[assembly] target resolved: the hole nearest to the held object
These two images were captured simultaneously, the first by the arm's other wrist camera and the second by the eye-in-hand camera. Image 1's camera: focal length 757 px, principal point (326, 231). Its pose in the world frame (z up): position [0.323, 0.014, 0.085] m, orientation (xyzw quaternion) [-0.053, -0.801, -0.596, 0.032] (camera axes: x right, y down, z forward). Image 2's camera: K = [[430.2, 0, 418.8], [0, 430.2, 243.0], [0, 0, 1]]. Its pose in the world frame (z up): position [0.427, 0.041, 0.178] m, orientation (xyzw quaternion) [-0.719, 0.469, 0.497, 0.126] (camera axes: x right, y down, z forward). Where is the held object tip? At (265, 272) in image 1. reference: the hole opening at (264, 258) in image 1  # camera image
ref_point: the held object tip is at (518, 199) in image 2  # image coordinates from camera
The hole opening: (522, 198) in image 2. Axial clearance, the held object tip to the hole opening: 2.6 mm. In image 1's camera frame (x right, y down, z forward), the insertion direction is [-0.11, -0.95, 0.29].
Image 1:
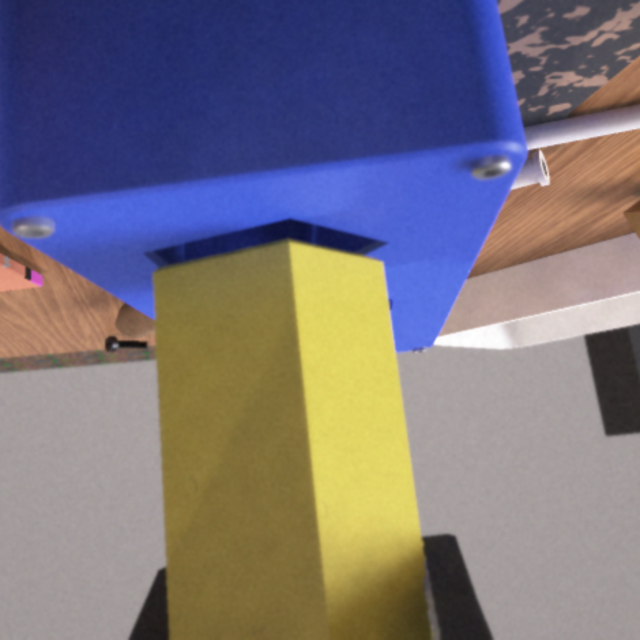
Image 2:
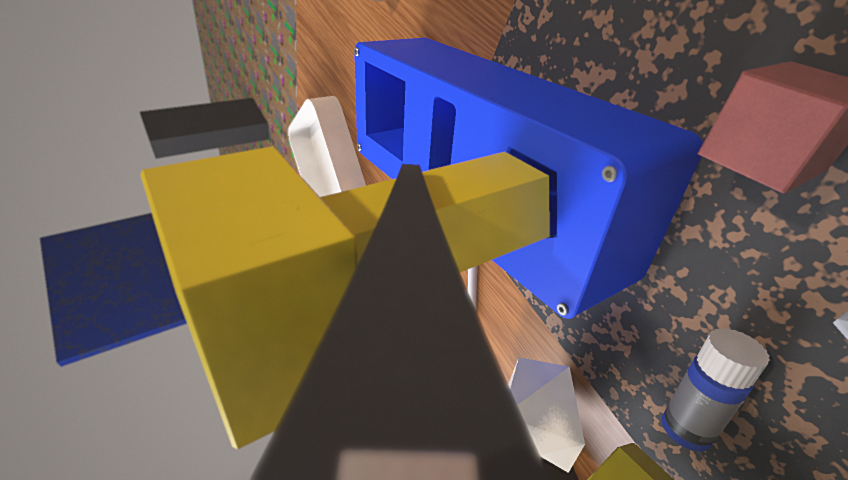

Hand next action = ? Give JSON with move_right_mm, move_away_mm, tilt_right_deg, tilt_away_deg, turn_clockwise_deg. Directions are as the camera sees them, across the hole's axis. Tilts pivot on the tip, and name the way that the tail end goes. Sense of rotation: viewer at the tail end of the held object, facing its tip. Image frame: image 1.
{"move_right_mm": 0.1, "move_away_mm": 0.3, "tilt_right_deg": 0, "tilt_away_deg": 0, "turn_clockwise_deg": 0}
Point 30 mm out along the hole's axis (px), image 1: (281, 430)
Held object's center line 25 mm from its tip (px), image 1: (278, 415)
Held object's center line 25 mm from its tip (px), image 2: (472, 214)
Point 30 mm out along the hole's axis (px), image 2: (467, 216)
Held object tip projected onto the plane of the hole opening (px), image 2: (523, 198)
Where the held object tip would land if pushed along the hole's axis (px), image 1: (264, 258)
